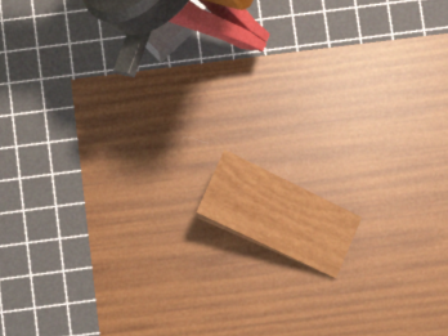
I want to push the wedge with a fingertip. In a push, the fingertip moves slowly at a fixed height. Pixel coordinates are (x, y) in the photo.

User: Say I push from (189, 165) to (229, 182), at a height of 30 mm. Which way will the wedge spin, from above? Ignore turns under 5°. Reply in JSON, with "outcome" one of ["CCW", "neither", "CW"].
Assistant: {"outcome": "neither"}
